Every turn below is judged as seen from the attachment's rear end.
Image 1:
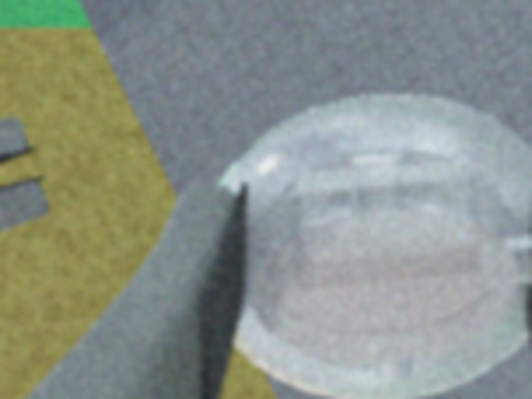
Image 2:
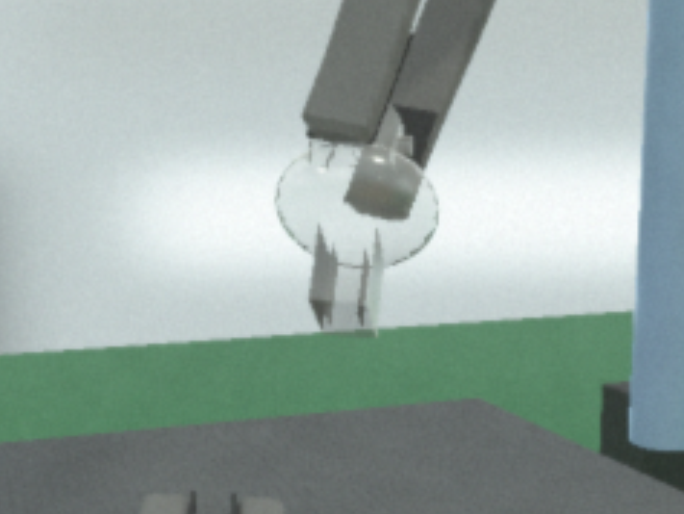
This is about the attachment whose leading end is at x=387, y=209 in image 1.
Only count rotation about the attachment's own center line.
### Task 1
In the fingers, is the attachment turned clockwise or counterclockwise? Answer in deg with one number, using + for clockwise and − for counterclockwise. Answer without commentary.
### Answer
-7
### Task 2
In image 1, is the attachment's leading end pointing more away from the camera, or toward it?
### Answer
Away
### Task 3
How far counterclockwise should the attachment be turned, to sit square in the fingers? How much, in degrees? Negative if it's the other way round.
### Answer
-7
